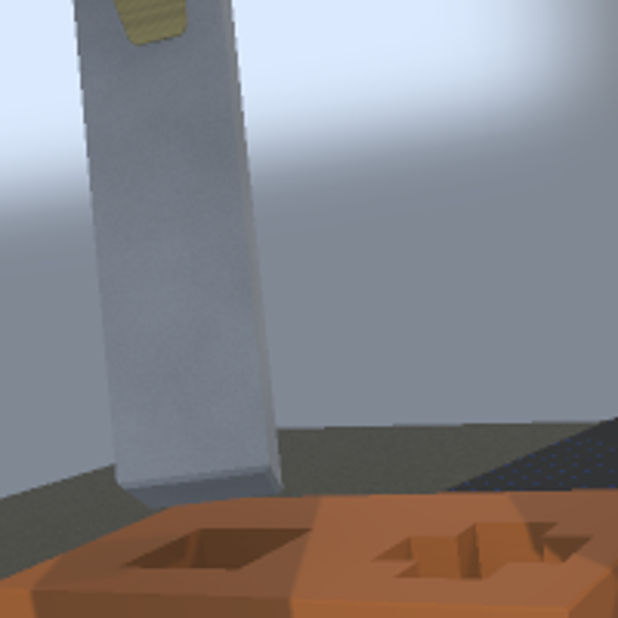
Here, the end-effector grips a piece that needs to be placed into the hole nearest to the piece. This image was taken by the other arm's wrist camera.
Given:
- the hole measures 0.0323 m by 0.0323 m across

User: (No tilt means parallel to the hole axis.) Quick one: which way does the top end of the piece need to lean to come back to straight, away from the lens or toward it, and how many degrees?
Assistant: Toward the lens, 20°
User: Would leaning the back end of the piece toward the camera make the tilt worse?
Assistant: No
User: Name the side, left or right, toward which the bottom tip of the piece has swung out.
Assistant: left
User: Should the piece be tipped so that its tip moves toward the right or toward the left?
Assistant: Its tip should move toward the right.
